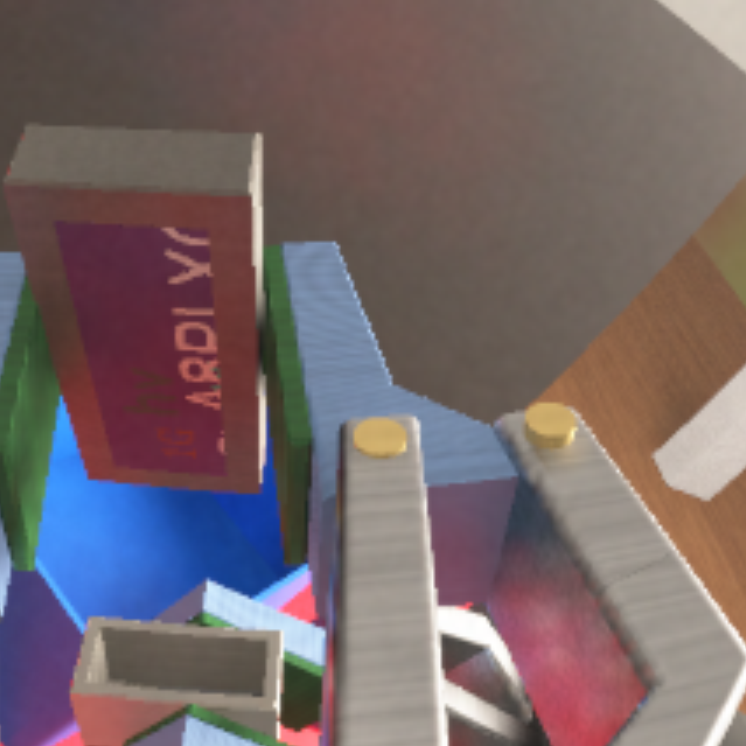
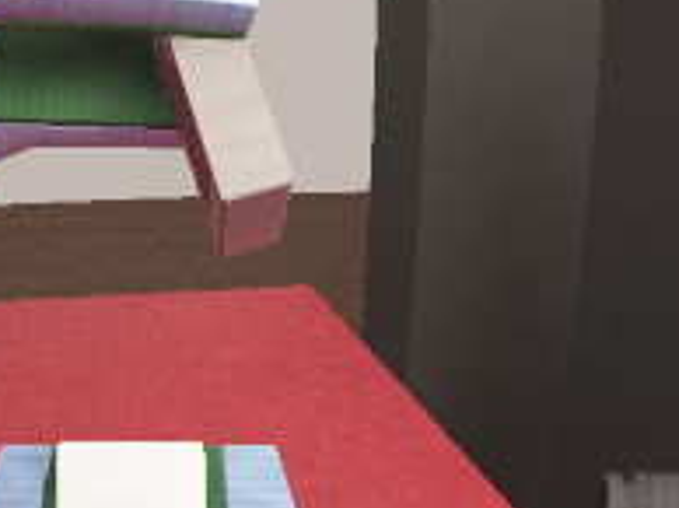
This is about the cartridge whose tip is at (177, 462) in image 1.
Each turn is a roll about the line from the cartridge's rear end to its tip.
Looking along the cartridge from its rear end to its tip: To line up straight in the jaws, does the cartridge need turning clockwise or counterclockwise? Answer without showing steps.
counterclockwise

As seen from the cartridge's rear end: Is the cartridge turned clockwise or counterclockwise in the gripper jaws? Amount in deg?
8.4 deg clockwise
